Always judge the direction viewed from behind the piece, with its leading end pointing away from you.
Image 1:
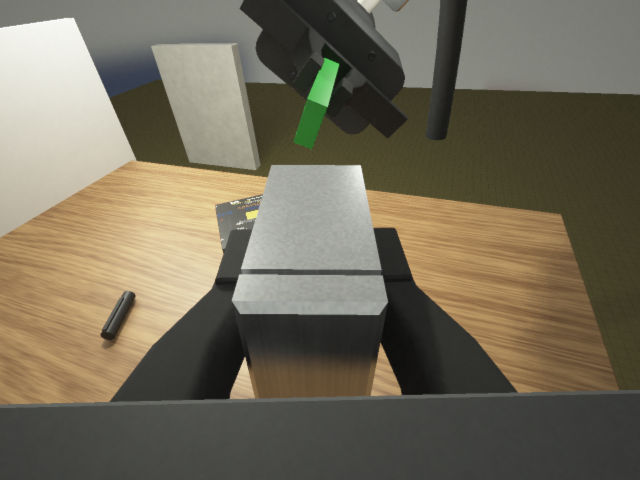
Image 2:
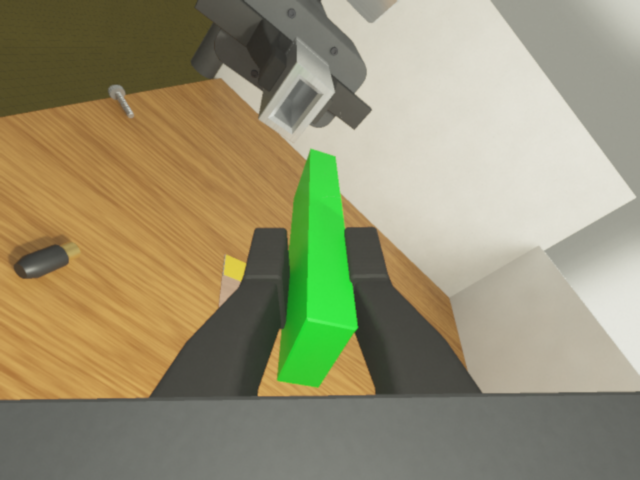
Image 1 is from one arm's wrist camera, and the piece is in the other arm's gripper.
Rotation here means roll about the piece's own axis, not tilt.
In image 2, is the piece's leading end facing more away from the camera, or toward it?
Away
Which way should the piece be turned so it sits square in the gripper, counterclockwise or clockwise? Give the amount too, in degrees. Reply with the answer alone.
Counterclockwise, 19°
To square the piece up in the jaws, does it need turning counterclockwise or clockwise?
Counterclockwise
